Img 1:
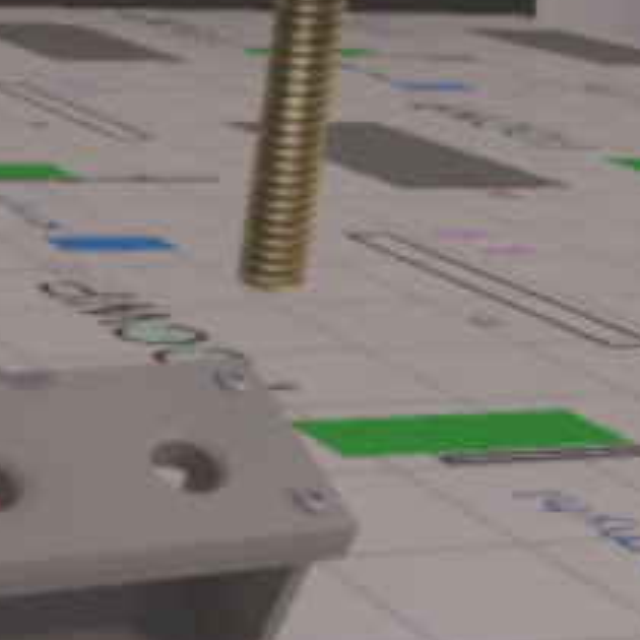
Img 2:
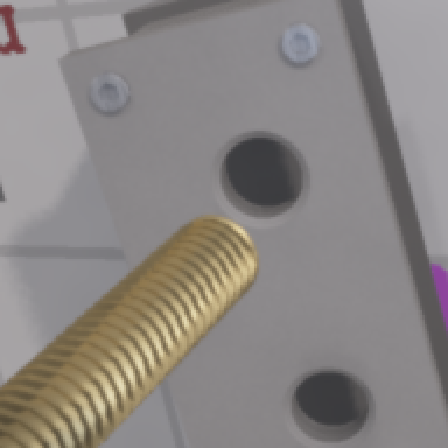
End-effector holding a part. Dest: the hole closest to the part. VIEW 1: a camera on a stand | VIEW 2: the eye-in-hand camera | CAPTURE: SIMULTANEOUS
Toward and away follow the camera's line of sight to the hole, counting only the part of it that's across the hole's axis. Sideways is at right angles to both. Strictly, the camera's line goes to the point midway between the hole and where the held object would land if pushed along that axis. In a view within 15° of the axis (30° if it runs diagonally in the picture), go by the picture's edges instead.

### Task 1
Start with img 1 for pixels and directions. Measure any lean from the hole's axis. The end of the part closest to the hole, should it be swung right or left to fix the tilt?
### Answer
It should be swung left.
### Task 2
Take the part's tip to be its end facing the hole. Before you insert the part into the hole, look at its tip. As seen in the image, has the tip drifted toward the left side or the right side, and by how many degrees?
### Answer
The right side, 13 degrees
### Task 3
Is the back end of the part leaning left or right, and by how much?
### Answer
Left, 13°
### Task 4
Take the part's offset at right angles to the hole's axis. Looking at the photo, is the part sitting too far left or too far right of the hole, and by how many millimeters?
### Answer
Too far right, 1 mm
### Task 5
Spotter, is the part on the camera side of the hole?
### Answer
No
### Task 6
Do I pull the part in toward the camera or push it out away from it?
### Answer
Pull it in toward the camera, 1 mm.
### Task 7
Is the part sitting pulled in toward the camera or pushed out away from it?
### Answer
Pushed out away from the camera, 1 mm.
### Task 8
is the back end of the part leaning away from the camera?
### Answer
yes
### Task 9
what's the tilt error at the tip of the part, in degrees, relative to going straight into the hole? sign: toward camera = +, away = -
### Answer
+12°
